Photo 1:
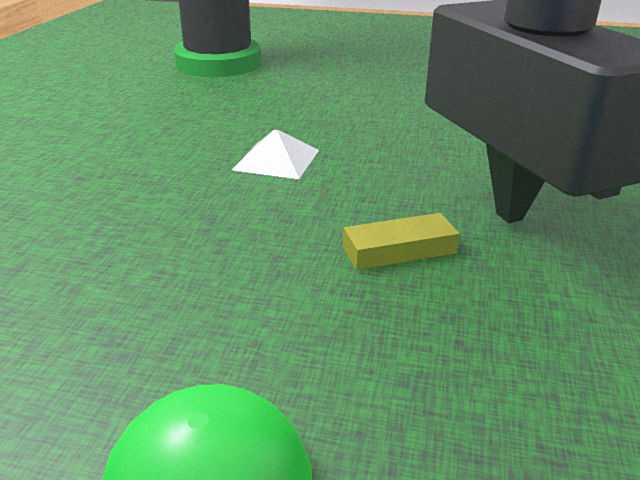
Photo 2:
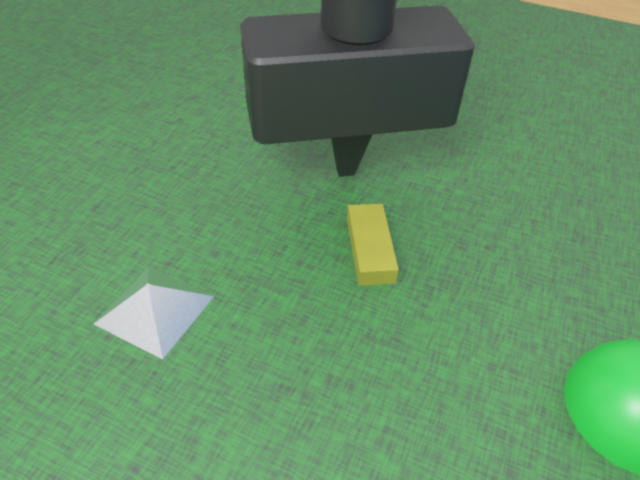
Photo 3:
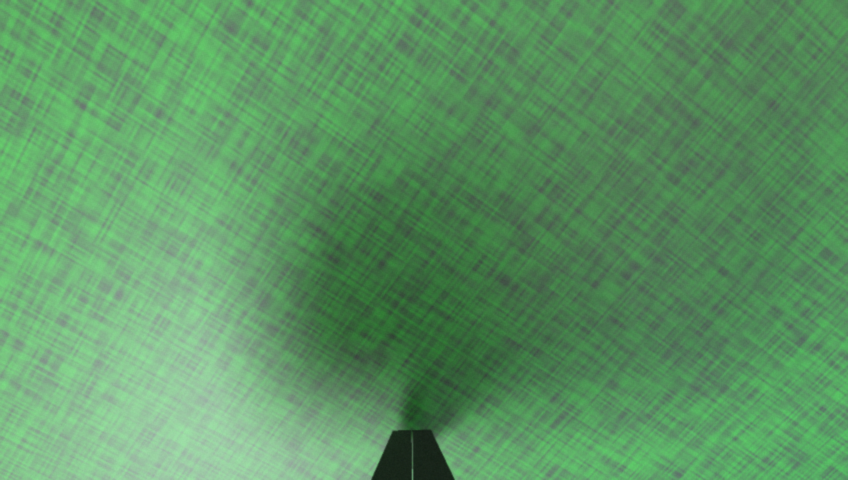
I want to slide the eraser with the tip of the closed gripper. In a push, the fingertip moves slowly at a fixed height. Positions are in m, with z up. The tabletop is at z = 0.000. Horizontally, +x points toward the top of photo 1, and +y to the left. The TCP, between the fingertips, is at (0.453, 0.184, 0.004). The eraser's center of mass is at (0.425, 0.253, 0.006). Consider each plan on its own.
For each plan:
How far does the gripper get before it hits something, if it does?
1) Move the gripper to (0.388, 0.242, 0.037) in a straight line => All the way
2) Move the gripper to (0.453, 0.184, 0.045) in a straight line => All the way
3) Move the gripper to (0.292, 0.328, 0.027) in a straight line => About 0.046 m
